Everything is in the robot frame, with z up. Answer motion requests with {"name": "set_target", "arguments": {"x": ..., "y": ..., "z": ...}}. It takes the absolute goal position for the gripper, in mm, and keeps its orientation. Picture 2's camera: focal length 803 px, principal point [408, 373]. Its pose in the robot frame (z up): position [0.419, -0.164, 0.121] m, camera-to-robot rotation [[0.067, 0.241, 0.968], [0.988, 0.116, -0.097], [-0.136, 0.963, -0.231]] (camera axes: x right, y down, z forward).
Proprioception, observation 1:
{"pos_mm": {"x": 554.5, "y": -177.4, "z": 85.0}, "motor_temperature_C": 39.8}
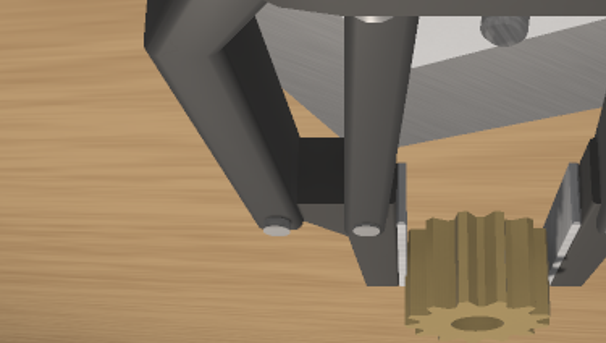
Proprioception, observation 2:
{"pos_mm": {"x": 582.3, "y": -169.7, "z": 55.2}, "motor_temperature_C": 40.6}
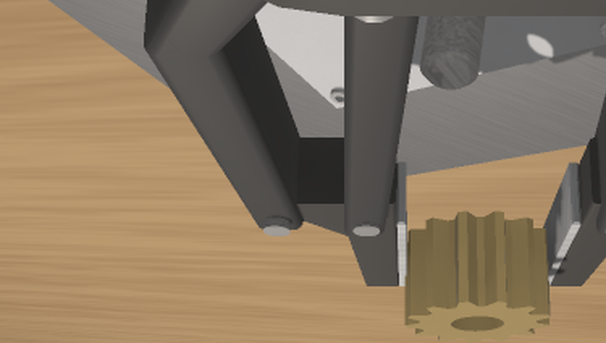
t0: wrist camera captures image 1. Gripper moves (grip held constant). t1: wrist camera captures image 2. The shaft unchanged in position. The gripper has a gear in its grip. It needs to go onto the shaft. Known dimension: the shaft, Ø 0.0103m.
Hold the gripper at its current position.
{"name": "set_target", "arguments": {"x": 582.3, "y": -169.7, "z": 55.2}}
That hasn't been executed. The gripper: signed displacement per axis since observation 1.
{"x": 27.8, "y": 7.7, "z": -29.8}
